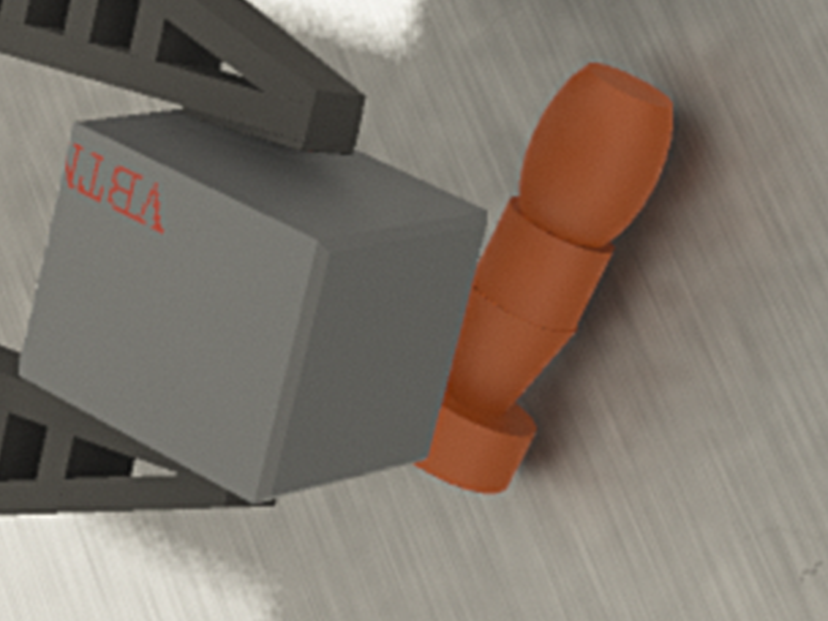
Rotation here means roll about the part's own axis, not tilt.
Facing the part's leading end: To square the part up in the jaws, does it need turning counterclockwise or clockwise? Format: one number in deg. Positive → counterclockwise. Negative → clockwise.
-9
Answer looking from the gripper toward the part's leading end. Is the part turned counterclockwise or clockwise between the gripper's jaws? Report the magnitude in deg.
clockwise, 9°
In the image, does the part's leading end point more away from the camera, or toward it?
toward
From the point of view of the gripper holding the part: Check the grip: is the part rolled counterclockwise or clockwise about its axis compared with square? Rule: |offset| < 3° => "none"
clockwise
